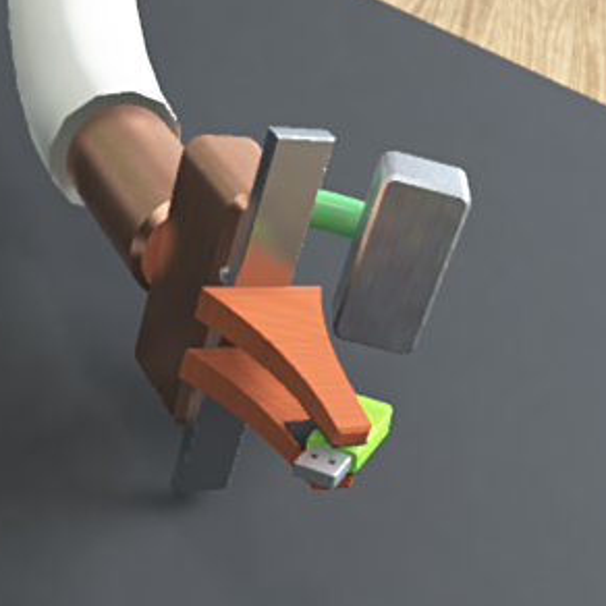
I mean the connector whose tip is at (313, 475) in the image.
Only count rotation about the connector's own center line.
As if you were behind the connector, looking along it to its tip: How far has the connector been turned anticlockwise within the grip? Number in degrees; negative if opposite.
-10

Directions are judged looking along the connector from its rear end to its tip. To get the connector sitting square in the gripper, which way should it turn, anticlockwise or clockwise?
Anticlockwise

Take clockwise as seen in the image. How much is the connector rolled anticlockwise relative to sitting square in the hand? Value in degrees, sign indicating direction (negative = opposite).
10
